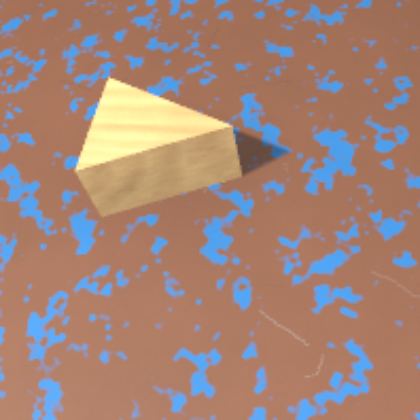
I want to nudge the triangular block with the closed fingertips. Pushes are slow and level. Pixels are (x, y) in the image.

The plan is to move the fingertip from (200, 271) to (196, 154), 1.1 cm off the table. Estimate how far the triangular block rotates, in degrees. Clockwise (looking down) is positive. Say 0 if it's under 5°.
-25
